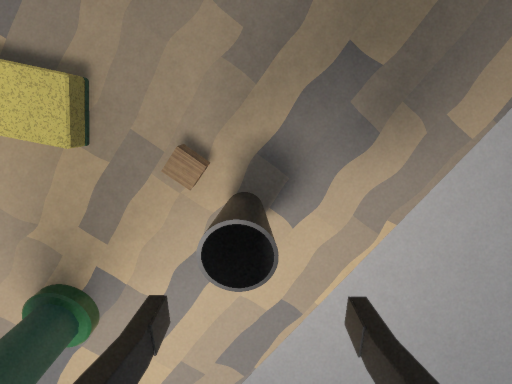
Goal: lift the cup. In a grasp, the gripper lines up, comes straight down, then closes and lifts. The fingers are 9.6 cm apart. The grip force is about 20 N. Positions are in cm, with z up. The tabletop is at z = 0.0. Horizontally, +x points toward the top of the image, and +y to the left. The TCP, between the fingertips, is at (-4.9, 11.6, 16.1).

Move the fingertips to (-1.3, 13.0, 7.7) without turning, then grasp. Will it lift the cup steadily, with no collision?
No

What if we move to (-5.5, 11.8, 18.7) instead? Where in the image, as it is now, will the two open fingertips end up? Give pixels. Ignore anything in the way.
(145, 362) and (359, 364)

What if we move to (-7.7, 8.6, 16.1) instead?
(224, 349) and (391, 350)
